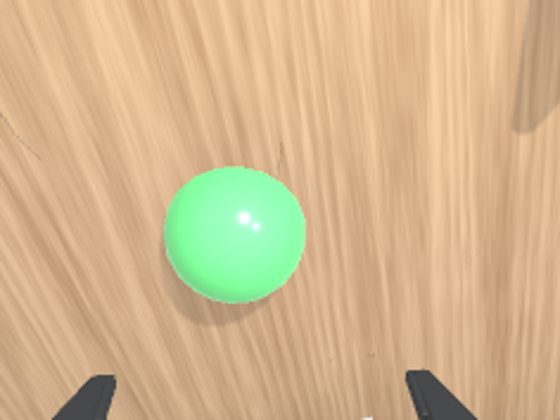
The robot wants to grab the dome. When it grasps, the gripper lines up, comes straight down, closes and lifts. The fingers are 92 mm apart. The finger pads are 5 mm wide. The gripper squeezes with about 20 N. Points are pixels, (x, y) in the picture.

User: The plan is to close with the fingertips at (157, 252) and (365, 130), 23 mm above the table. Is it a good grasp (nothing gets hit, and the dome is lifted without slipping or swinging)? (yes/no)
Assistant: no
